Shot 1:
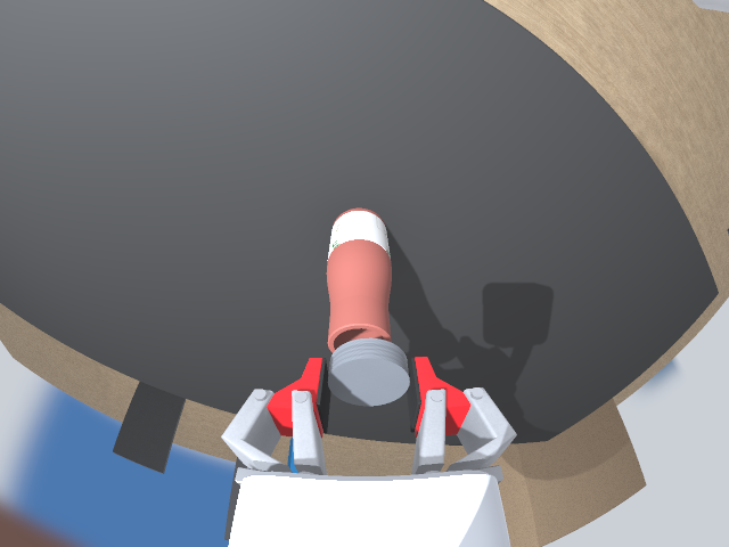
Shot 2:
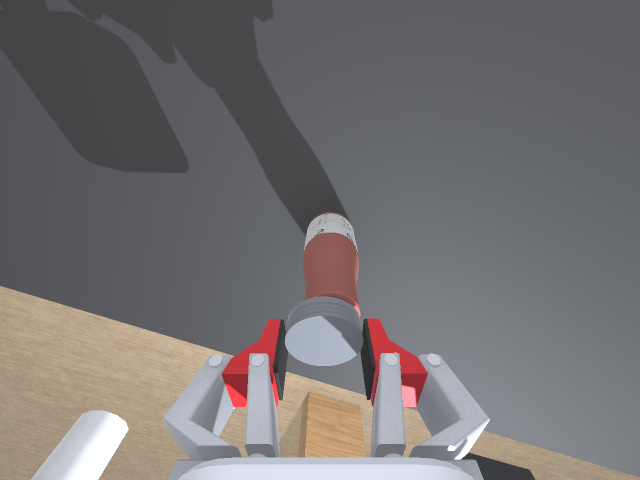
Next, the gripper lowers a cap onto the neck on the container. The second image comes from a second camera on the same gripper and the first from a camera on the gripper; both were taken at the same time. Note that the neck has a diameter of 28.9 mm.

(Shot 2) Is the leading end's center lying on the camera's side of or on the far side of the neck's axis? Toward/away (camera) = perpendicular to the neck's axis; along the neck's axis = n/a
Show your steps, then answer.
Shot 2: leading end at (323, 322), neck at (331, 315)
Shot 1: leading end at (368, 364), neck at (359, 345)
Let g be the gap along the axis, d the offset away from shot 2's camera, and s the offset to the right in shot 2
s ≈ -3.8 mm
In shot 2 it looks 3.1 mm out along the axis: 0.67 g + 0.74 d + 0.02 s = 3.1
In shot 1 it looks 8.6 mm out along the axis: 0.79 g - 0.61 d + 0.01 s = 8.6
Solving: g = 8.4 mm, d = -3.3 mm
Answer: Camera's side
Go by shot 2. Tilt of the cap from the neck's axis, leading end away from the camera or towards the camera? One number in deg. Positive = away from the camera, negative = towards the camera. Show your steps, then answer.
Leading end at (323, 322)
10 mm back along its center line: (324, 340)
If it were straight, that would be at (323, 339)
The difference has a component of 1.8 px away from the camera
At about 1.67 px/mm, that's 1.8 / 1.67 = 1.1 mm
Its back end leans asin(1.1 / 10) = 6° that way, so its leading end points towards the camera
Answer: -6
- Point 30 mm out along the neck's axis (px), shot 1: (360, 405)
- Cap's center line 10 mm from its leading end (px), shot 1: (368, 382)
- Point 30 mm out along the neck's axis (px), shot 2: (332, 367)
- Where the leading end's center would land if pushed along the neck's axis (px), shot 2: (324, 310)
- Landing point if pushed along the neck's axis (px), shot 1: (368, 349)
